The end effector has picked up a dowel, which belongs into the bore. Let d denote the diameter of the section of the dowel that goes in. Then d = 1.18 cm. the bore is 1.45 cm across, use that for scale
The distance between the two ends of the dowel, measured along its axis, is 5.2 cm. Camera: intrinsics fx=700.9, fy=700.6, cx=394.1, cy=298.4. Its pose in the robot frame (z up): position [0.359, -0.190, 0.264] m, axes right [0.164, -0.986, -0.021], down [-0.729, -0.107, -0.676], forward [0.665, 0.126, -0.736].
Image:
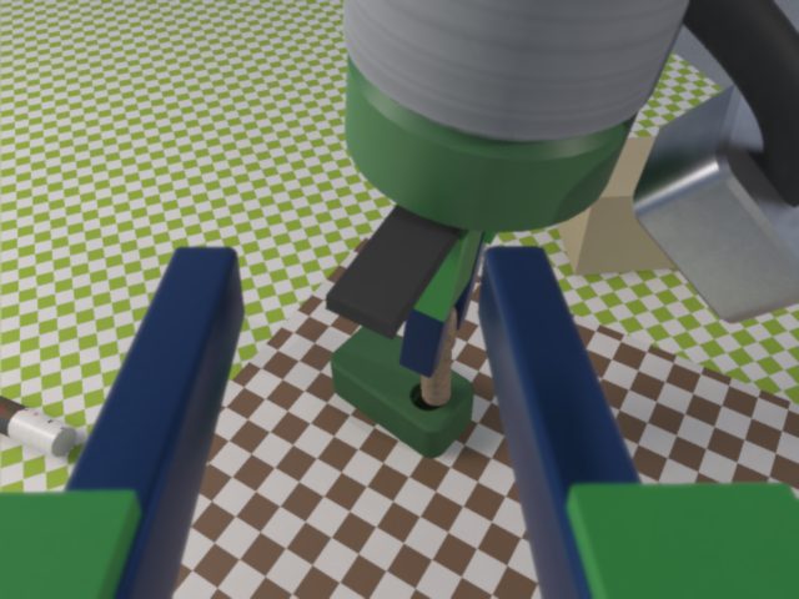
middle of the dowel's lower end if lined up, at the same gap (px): [428, 390]

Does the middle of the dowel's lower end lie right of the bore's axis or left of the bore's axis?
right

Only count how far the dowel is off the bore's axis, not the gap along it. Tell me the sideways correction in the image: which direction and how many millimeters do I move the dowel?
Left, 3 mm

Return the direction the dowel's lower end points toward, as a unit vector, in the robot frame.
[0.06, -0.02, -1.00]

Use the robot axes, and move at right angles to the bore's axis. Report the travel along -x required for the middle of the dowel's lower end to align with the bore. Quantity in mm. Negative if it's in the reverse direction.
-1
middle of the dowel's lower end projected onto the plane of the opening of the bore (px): [436, 398]

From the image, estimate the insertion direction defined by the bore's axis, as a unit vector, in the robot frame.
[0.00, 0.00, -1.00]
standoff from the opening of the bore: 4 mm
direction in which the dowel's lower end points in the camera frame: [0.05, 0.63, 0.77]
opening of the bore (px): [428, 395]

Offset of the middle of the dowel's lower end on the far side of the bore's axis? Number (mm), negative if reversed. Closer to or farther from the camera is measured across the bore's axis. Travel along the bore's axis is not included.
-1

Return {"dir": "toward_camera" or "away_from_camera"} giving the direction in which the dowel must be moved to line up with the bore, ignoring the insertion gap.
{"dir": "away_from_camera"}
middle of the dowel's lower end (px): [436, 393]

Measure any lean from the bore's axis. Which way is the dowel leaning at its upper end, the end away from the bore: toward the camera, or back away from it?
Toward the camera
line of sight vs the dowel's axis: 32°
